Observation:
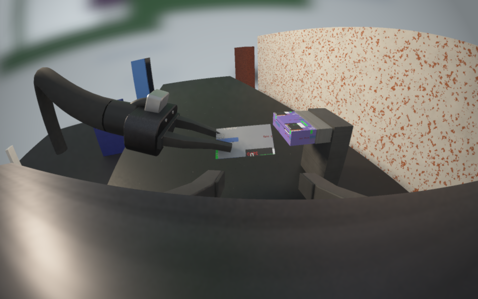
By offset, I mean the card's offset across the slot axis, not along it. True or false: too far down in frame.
True
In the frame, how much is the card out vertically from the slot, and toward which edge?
17.4 mm, toward the bottom edge
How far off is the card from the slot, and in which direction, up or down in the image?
17.4 mm down
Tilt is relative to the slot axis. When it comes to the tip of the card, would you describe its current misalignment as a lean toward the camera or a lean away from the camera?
Toward
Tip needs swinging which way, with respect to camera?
Away from the camera.
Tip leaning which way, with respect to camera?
Toward the camera.
